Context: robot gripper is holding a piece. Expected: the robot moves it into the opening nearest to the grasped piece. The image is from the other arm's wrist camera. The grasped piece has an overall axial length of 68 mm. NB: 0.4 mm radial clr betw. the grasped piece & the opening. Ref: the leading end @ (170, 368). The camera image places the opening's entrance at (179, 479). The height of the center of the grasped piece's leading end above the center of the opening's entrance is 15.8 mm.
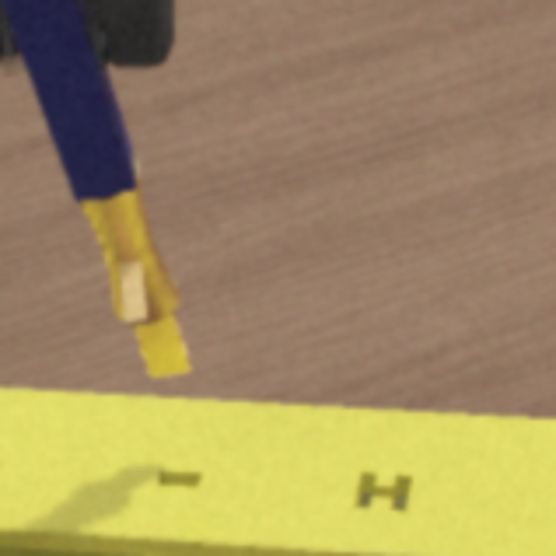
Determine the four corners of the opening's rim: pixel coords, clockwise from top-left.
(160, 470), (203, 473), (198, 487), (155, 485)
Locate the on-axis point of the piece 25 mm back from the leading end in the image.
(128, 246)
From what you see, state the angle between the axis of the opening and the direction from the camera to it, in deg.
49
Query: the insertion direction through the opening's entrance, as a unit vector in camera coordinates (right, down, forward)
[0.05, 0.65, 0.76]
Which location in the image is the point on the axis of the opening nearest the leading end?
(165, 395)
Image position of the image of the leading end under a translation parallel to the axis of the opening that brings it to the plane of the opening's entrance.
(184, 452)
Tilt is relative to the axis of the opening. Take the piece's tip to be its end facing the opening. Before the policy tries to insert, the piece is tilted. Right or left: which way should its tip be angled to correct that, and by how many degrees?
Left, 7 degrees
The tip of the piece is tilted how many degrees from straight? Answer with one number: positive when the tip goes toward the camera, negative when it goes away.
-11°
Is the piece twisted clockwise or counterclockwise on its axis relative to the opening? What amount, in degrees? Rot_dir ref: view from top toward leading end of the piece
Hard to tell from this view: somewhere between 13 degrees clockwise and 19 degrees counterclockwise. I'd look again from closer, or from another side.
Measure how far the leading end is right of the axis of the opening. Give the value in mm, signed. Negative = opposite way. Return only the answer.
1
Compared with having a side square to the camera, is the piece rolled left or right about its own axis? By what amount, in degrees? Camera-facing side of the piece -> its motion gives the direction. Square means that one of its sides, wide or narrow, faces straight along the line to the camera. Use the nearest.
Can't tell exactly from this view: somewhere between 25 degrees left and 7 degrees right. A closer look or another angle would help.
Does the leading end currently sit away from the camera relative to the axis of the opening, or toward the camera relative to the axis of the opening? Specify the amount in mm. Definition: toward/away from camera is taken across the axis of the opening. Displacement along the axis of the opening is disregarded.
6 mm away
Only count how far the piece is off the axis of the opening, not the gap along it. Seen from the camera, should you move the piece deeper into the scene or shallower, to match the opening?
Shallower
